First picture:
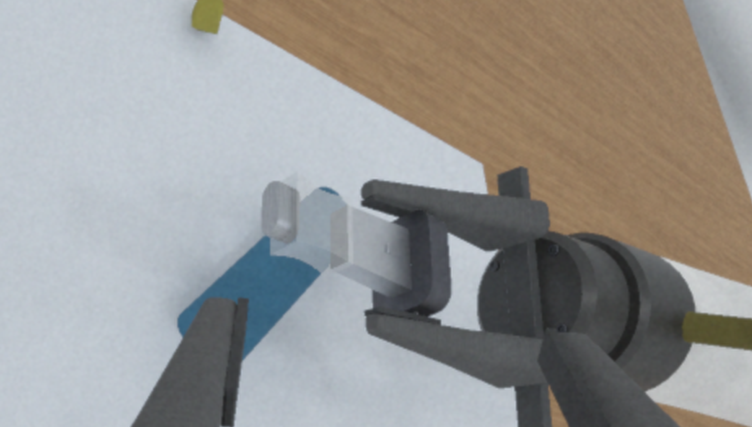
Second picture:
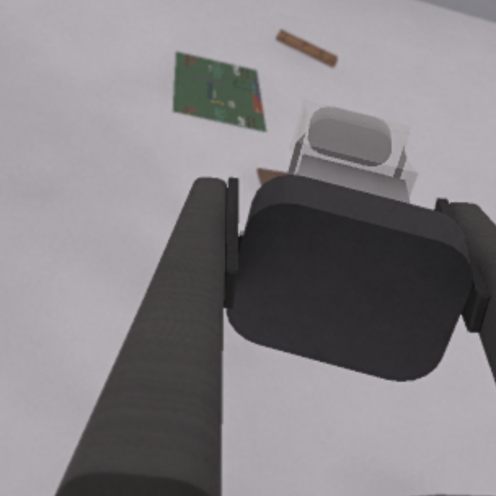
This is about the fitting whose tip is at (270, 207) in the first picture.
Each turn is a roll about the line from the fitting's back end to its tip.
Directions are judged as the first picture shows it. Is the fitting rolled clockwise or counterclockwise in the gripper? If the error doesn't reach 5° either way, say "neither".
Counterclockwise
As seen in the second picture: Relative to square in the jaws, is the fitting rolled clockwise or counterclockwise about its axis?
Clockwise
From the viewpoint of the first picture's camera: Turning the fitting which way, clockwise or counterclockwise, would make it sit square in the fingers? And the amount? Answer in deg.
6° clockwise
